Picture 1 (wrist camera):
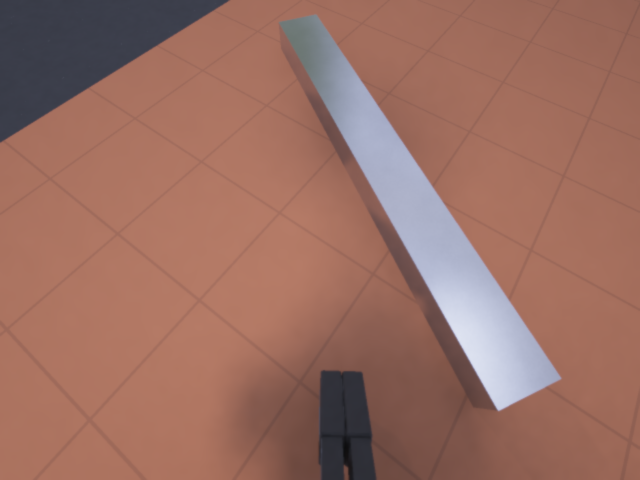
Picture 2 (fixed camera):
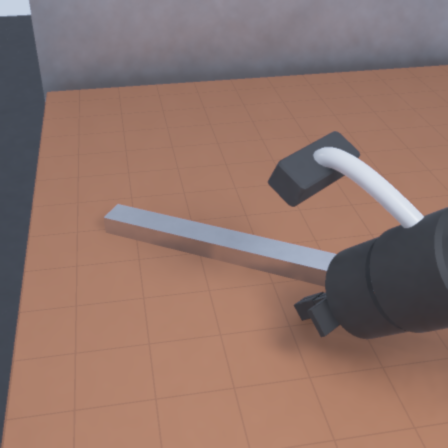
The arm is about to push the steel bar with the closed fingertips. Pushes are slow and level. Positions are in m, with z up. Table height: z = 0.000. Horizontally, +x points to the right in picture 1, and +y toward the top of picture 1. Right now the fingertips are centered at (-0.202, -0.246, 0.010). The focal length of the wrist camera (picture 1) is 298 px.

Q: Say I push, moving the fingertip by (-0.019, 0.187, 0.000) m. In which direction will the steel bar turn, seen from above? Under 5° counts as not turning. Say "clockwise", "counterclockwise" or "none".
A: none
